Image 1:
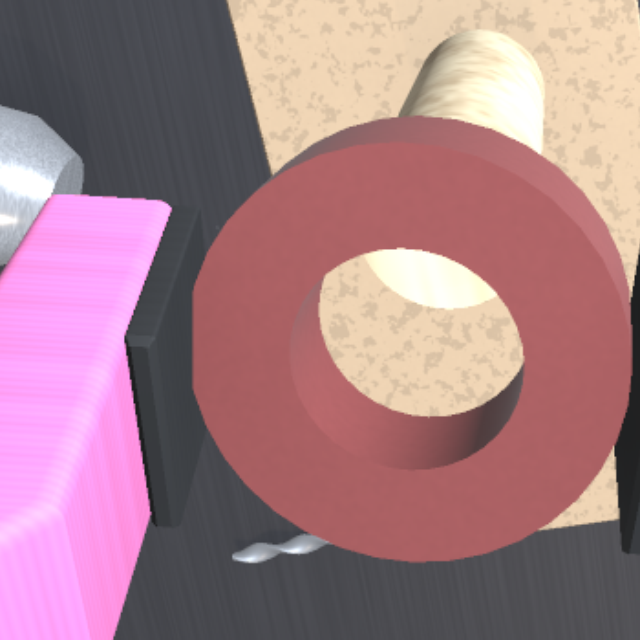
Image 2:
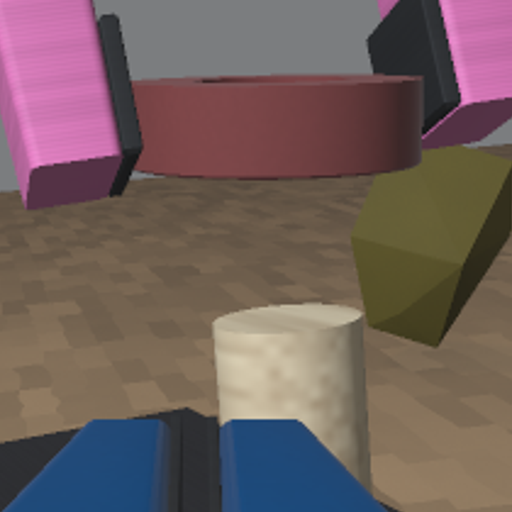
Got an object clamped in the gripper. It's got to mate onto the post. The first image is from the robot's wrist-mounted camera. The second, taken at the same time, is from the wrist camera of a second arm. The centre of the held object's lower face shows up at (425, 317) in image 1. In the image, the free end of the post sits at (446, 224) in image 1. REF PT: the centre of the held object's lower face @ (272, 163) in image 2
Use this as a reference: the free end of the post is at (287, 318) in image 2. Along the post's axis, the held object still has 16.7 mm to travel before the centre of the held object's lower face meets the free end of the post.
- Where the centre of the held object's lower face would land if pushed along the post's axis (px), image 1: (444, 242)
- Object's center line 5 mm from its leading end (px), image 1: (414, 341)
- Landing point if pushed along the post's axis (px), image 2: (283, 315)

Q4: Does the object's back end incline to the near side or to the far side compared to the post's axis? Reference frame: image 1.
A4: Near side

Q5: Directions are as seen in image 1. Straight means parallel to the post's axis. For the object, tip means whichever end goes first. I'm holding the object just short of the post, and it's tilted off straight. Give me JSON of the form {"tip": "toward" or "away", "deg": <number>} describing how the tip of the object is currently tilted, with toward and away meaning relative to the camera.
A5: {"tip": "away", "deg": 1.8}

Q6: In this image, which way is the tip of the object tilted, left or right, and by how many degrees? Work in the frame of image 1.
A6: Right, 3.6 degrees

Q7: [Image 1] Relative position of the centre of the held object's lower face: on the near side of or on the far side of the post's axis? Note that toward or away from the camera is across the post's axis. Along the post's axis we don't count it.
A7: Far side

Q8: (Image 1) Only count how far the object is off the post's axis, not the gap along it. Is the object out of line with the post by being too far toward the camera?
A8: No
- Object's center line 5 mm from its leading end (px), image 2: (272, 117)
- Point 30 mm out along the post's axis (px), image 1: (407, 373)
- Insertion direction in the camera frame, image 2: [0.08, 0.98, 0.18]
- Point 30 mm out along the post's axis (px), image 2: (267, 37)
